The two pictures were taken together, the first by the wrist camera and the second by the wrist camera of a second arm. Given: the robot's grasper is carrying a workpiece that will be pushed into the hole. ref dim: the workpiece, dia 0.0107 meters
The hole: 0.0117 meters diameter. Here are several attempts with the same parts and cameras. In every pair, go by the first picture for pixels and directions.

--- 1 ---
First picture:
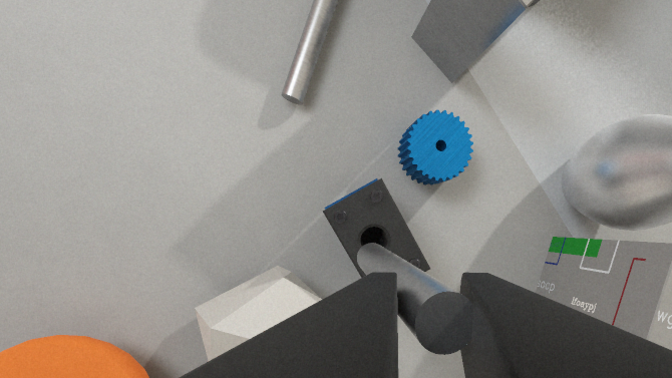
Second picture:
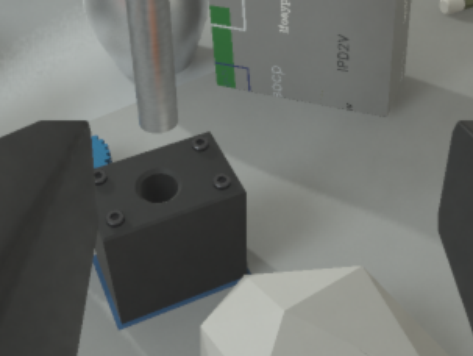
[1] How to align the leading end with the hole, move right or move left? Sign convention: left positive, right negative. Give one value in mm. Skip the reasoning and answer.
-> -2.4

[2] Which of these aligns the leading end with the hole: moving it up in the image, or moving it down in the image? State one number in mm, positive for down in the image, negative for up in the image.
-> -3.1

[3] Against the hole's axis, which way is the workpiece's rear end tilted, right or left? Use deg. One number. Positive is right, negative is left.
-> 6.2

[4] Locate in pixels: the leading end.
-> (371, 257)

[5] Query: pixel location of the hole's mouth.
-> (374, 240)

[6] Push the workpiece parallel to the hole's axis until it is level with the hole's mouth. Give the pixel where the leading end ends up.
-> (368, 247)

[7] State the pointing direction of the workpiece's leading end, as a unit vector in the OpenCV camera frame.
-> [-0.23, -0.16, 0.96]

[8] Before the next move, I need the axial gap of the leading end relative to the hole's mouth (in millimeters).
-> 29.4 mm

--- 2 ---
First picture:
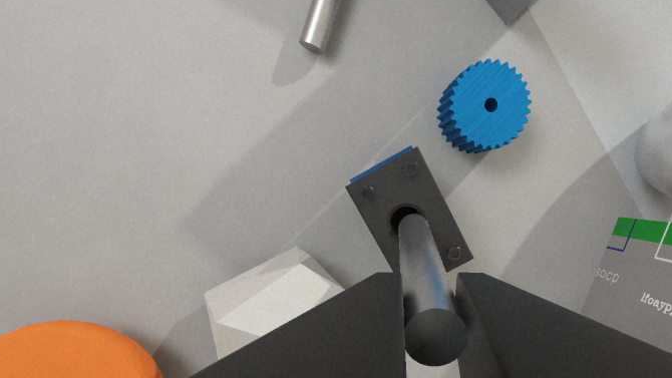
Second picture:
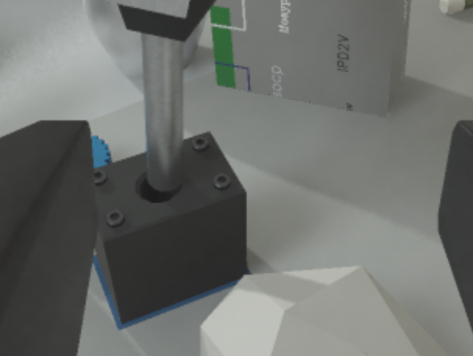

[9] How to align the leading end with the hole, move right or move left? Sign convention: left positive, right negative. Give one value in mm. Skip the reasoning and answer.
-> 2.4

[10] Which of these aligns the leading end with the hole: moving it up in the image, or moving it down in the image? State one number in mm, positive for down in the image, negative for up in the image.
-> -1.8

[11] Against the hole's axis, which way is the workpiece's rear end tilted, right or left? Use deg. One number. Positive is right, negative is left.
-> -1.4

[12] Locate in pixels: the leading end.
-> (413, 228)

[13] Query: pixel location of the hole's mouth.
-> (406, 223)

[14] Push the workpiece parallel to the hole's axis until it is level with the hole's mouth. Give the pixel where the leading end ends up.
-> (413, 228)

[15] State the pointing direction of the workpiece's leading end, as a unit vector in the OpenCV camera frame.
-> [-0.01, -0.32, 0.95]

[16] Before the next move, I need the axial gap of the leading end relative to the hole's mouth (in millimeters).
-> 0.9 mm

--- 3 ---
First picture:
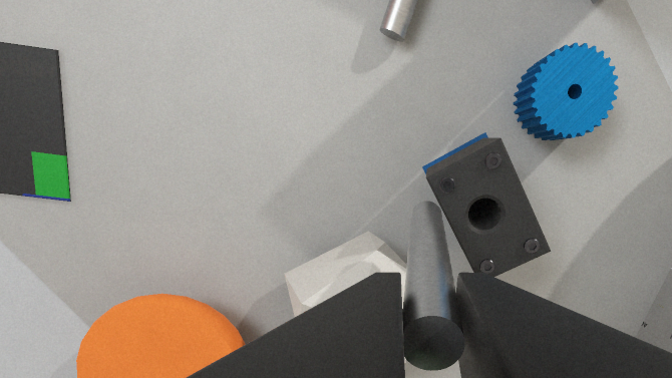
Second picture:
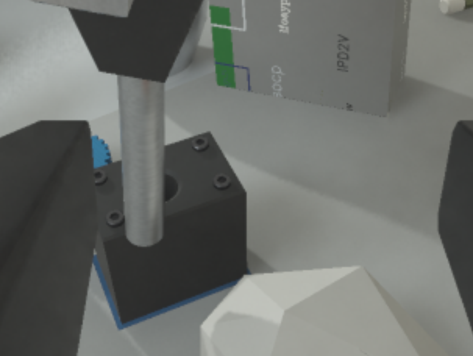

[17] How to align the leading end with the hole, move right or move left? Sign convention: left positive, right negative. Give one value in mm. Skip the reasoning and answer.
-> -20.7

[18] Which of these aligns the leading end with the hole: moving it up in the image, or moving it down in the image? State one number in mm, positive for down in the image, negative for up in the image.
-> 0.3

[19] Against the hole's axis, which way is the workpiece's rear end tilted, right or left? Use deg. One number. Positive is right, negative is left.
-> 1.2

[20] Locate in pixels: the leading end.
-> (426, 216)

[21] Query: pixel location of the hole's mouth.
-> (485, 215)

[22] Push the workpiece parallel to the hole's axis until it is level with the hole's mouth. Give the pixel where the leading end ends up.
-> (426, 213)

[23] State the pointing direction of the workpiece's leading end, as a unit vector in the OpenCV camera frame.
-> [0.05, -0.39, 0.92]

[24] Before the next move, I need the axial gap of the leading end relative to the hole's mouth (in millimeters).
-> 4.9 mm

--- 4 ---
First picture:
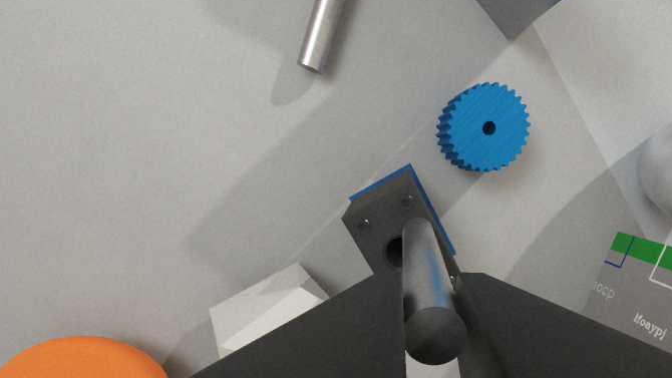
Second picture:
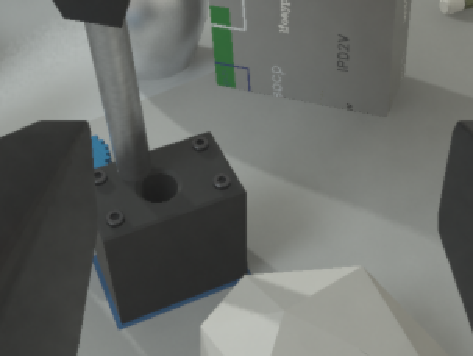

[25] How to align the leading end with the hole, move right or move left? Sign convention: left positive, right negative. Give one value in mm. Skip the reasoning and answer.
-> 6.8

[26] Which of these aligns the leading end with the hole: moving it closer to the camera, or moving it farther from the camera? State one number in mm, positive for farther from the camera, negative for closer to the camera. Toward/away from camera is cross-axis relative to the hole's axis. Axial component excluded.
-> 7.3

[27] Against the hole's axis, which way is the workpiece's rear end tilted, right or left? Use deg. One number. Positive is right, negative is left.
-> -1.1

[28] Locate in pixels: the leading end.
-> (418, 232)

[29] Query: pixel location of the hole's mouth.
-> (401, 253)

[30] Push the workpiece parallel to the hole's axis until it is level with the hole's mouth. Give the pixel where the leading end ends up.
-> (417, 231)

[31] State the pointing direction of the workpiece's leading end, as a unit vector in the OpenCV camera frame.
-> [0.01, -0.30, 0.95]

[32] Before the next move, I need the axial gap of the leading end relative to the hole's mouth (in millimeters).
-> 0.9 mm

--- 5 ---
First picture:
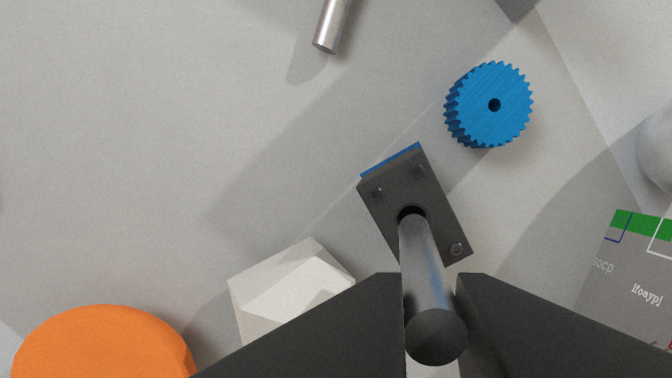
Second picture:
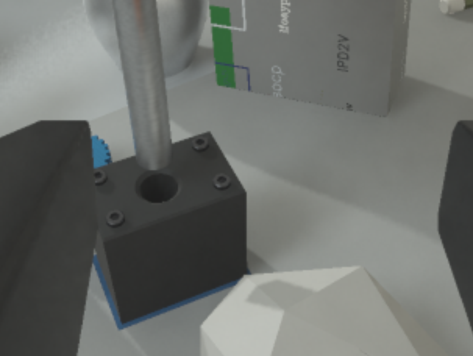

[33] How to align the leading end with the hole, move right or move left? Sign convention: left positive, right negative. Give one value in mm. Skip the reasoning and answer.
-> 0.0

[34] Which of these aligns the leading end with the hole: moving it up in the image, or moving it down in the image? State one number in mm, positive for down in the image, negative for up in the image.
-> 0.0

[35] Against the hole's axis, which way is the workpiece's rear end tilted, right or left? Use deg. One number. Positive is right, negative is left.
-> 0.0

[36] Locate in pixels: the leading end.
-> (413, 228)

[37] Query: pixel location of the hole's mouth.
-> (412, 221)

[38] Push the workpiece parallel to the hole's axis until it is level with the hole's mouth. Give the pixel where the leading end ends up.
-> (412, 221)

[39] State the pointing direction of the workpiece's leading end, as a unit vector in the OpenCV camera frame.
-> [-0.01, -0.32, 0.95]

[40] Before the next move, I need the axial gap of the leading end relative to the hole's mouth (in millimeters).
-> 12.7 mm

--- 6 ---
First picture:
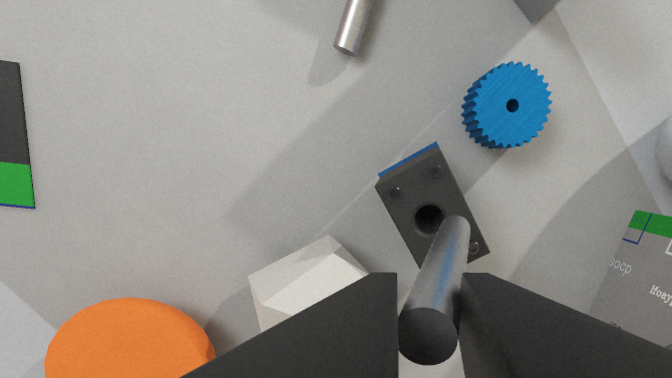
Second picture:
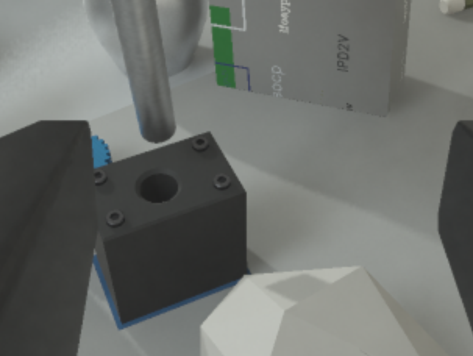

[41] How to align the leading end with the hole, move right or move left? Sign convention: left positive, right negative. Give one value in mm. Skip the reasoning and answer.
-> 8.1

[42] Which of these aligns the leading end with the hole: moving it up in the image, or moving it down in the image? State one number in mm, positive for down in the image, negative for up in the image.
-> -0.1

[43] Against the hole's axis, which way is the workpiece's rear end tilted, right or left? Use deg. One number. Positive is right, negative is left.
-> -9.6

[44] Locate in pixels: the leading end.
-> (455, 230)

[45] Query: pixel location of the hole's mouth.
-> (429, 220)

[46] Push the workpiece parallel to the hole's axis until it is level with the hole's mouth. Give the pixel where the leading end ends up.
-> (450, 220)

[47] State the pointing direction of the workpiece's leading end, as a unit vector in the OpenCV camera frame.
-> [0.19, -0.31, 0.93]

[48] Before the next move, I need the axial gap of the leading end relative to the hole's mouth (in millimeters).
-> 16.0 mm
